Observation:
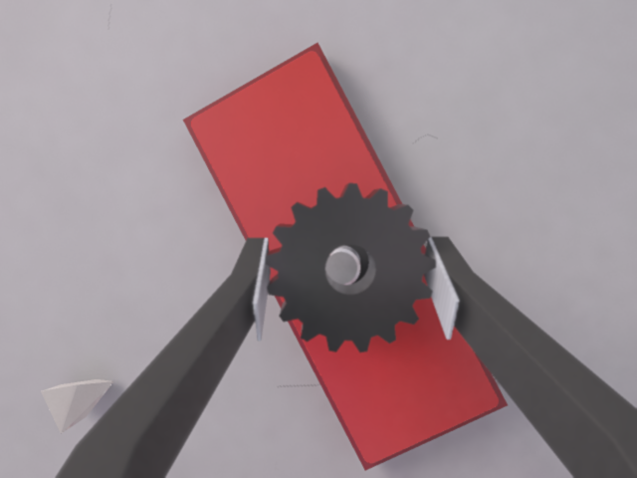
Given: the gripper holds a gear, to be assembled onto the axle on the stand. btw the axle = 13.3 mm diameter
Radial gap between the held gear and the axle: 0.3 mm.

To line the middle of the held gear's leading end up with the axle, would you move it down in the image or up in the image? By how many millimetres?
3 mm down
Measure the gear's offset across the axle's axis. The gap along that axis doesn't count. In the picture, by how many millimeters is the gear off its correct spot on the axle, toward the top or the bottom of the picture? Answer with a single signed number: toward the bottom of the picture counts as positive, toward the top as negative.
-3 mm
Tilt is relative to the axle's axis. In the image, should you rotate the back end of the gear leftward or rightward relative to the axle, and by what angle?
Leftward, 6°
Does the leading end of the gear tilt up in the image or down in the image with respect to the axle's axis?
Up
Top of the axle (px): (340, 267)
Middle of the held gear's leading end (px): (346, 262)
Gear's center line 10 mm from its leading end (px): (349, 267)
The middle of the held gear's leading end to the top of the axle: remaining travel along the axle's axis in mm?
Can't tell exactly from nearly end-on: probably 6 to 22 mm. A side view would help.
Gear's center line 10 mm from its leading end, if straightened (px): (345, 265)
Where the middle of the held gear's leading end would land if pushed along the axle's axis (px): (347, 258)
